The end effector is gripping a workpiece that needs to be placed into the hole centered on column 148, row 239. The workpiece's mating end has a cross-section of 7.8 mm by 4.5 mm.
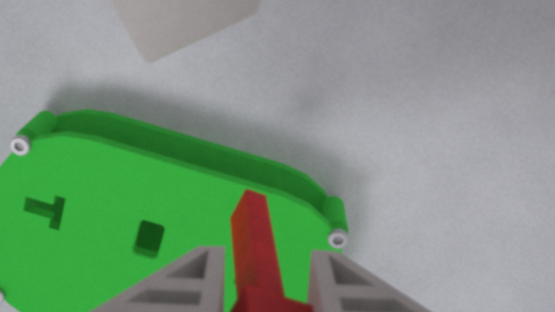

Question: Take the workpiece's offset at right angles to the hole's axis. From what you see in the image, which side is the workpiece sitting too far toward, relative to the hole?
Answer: The right
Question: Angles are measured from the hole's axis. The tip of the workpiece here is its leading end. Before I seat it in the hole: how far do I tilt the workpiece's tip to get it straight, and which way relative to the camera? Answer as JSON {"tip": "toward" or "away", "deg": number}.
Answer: {"tip": "away", "deg": 2}
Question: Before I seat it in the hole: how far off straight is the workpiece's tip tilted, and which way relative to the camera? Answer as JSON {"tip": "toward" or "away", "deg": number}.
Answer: {"tip": "toward", "deg": 2}
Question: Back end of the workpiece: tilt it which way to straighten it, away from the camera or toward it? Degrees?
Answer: Toward the camera, 2°
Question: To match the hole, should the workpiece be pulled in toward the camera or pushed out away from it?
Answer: Pushed out
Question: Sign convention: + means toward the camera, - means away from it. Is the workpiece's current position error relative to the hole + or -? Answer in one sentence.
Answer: The error is +.
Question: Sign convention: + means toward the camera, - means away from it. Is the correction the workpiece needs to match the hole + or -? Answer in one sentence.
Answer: The correction is -.
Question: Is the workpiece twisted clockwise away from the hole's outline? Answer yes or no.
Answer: Yes
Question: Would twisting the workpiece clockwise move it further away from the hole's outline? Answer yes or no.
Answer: Yes
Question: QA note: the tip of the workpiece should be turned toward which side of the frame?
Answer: Right
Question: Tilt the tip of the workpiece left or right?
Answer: Right
